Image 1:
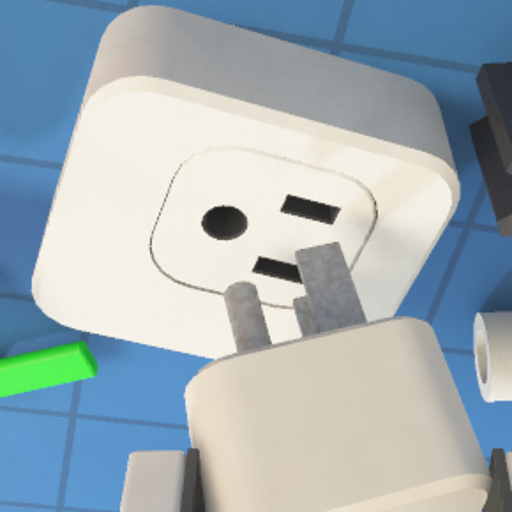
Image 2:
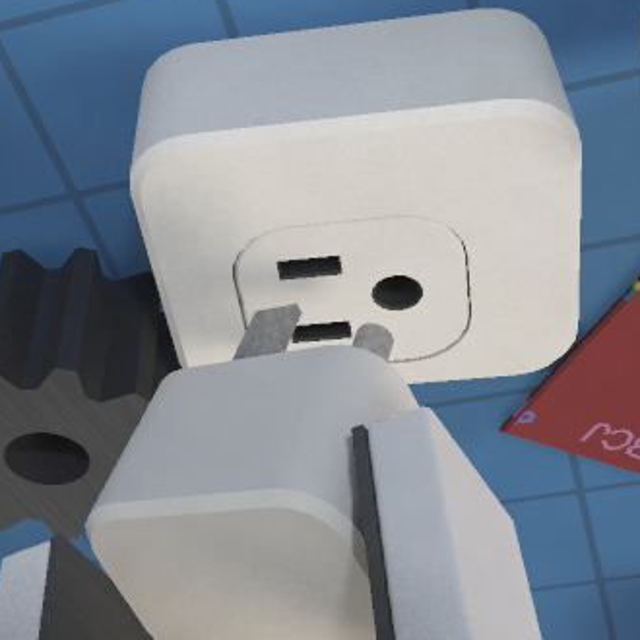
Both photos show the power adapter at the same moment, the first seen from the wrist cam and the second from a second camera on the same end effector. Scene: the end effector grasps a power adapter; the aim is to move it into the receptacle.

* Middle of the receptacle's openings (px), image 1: (262,232)
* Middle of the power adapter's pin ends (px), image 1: (279,279)
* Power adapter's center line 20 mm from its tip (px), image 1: (318,410)
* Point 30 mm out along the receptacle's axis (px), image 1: (263,398)
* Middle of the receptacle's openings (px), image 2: (353,297)
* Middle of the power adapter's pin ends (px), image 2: (335,341)
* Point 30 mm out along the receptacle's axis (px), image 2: (370,497)
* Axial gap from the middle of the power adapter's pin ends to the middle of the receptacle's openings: 0.80 cm
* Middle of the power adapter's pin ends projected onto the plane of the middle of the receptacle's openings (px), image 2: (332,294)
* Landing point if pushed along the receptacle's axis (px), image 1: (278,241)
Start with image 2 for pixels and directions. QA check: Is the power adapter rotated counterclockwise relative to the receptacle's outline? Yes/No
Yes
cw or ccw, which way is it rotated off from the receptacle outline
ccw
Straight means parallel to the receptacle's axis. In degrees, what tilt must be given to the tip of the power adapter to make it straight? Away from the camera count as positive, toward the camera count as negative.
-7°
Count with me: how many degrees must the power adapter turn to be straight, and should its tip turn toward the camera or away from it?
7 degrees, toward the camera.
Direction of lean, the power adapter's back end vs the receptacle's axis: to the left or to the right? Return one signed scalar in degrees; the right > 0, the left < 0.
-18
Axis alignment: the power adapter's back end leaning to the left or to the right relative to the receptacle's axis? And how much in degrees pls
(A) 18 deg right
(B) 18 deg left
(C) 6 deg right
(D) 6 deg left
B
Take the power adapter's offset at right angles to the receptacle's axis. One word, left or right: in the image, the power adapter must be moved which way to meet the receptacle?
right
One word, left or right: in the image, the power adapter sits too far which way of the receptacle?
left
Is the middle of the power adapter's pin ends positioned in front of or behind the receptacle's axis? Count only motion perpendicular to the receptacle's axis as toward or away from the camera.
In front
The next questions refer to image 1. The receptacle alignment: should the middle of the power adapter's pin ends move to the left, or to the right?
Left
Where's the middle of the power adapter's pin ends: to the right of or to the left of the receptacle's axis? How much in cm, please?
Right, 0.23 cm
